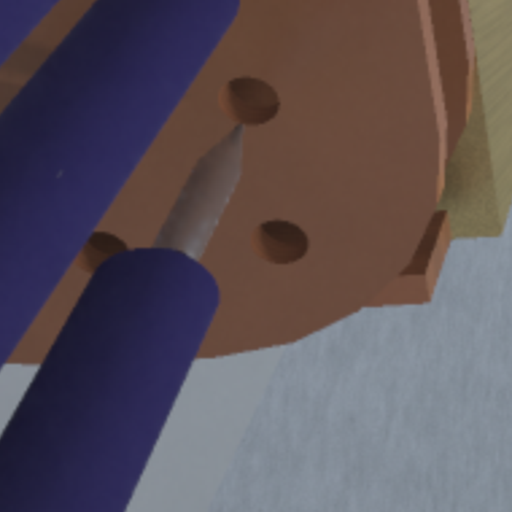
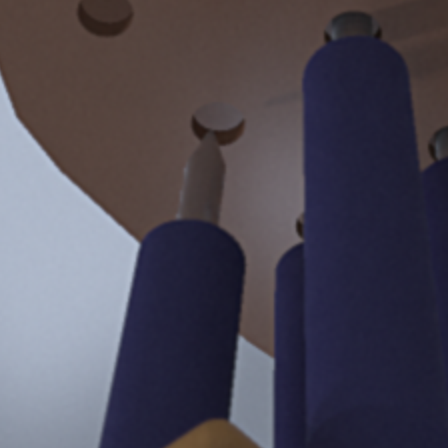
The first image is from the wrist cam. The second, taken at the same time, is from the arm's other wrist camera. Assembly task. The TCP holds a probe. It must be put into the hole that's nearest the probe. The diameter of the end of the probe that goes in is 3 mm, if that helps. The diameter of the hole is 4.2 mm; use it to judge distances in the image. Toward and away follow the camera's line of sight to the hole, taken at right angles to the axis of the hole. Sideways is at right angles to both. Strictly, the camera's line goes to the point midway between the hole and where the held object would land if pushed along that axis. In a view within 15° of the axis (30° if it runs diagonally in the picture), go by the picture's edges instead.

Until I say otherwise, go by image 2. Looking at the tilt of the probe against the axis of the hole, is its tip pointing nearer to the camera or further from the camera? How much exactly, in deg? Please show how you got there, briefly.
Tip at (211, 132)
30 mm back along its center line: (167, 419)
If it were straight, that would be at (189, 425)
The difference has a component of 3.4 px nearer to the camera
At about 11.57 px/mm, that's 3.4 / 11.57 = 0.3 mm
Its back end leans asin(0.3 / 30) = 1° that way, so its tip points further from the camera
Final answer: further, 1 deg
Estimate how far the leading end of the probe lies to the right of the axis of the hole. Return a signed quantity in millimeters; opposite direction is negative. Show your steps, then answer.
Tip at (211, 132), hole at (218, 124)
Gap along the axis ≈ 1.9 mm
Pushed straight in, it lands at (212, 118)
Its miss has a component of 6.1 px to the left
Scale that way ≈ 12.91 px/mm
Offset = 6.1 / 12.91 = 0.5 mm
Final answer: -0.5
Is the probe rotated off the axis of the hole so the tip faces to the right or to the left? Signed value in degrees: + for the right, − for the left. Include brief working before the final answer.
Tip at (211, 132)
30 mm back along its center line: (167, 419)
If it were straight, that would be at (189, 425)
The difference has a component of 22.7 px to the left
At about 16.68 px/mm, that's 22.7 / 16.68 = 1.4 mm
Its back end leans asin(1.4 / 30) = 3° that way, so its tip points to the right
Final answer: 3
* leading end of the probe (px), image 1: (240, 126)
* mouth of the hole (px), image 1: (248, 101)
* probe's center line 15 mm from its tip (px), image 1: (156, 289)
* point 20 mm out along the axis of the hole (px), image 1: (123, 312)
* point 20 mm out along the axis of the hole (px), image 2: (206, 298)
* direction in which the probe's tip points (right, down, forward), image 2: [0.14, -0.56, 0.81]
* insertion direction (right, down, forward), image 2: [0.10, -0.58, 0.81]
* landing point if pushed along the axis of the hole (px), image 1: (250, 109)
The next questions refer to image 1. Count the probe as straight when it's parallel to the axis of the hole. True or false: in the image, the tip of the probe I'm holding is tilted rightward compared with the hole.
False
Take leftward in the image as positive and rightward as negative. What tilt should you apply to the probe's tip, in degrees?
-2°
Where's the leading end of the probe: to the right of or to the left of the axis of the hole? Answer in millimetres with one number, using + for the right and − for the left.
0.4
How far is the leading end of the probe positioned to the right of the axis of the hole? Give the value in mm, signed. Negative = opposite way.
0.4
